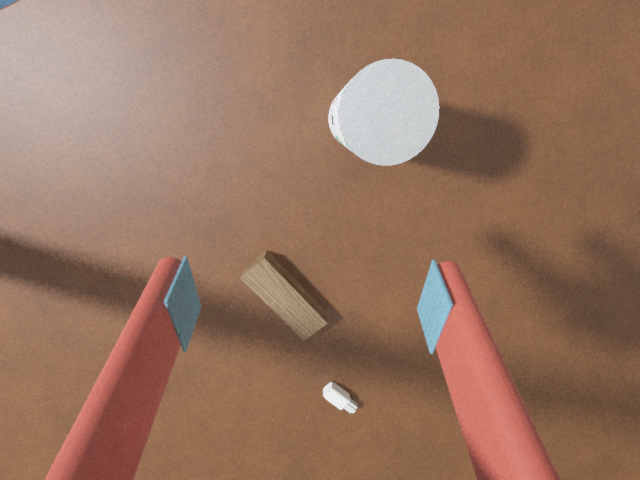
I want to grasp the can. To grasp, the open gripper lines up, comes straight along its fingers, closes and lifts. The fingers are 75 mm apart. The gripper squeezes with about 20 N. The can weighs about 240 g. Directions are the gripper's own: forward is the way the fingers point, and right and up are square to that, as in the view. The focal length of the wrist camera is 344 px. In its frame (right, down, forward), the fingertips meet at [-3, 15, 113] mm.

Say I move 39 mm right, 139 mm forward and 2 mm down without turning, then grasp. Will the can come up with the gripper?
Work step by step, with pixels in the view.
Open fingertips: [315, 129] and [430, 132]
Their height above the table: 93 mm
Way in: clear.
The fingers overlap it by 44 mm from their tips.
Width at the pads: 52 mm
Once gripped, the pads press on it head-on.
Weight: about 240 g
Center of mass: [369, 116]
The pads can hold that.
Answer: Yes.

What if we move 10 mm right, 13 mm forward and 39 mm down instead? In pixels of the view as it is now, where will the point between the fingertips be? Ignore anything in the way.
[333, 326]

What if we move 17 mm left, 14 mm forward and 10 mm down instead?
[263, 275]

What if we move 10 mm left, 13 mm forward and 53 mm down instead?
[287, 344]

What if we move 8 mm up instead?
[310, 267]
